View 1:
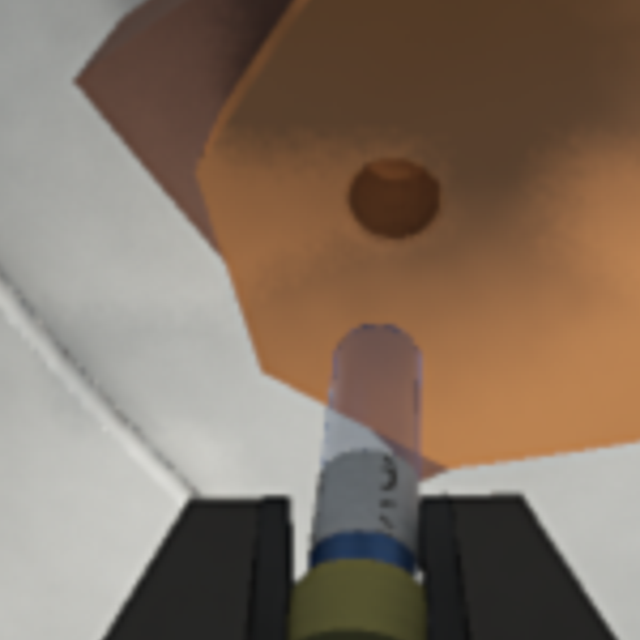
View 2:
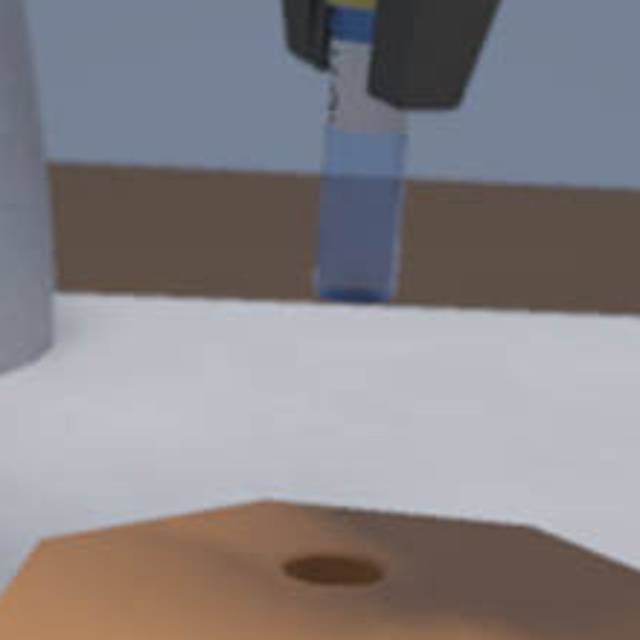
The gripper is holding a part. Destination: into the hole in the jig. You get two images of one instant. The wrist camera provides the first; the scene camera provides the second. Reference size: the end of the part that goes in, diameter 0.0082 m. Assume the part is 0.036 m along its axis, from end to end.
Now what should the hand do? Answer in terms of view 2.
It's lined up and straight, so push it straight in.
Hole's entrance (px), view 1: (394,202)
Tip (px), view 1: (378,354)
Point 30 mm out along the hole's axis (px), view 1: (383,361)
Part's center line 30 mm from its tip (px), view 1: (359,606)
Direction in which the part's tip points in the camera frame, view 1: [0.04, -0.45, 0.89]
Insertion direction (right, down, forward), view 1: [0.04, -0.45, 0.89]
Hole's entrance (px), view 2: (333,567)
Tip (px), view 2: (354,296)
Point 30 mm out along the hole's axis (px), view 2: (353,293)
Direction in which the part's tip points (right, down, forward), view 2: [-0.07, 0.93, 0.36]
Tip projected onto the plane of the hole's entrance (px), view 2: (334,565)
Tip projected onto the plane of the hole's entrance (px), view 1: (389,199)
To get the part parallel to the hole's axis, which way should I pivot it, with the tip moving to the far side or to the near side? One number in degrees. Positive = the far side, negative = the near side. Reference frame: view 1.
0
